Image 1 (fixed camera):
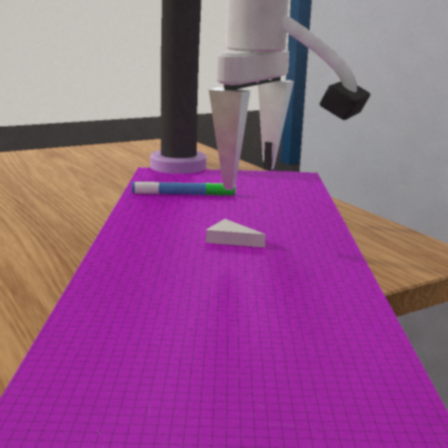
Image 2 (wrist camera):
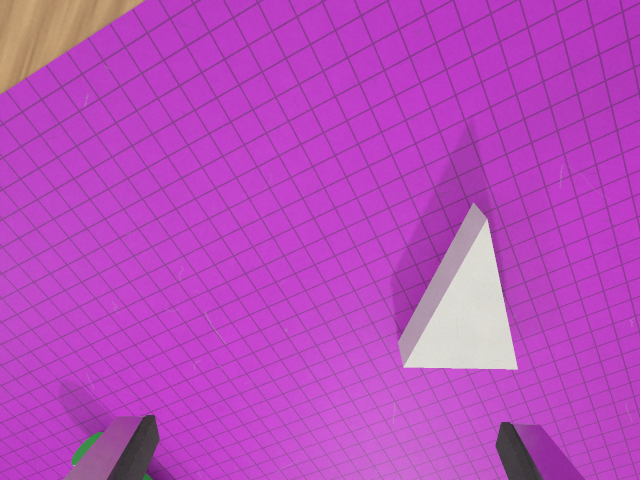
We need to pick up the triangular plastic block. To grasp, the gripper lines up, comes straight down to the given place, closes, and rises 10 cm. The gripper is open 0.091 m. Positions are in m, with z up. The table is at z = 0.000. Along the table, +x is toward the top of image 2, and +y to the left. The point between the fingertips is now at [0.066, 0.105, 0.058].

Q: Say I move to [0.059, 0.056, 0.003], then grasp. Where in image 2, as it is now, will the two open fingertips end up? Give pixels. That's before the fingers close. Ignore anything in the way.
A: [337, 326] and [574, 329]

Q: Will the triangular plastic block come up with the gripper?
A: Yes

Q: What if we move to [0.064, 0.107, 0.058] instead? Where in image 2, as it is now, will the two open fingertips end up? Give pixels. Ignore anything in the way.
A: [152, 431] and [489, 438]
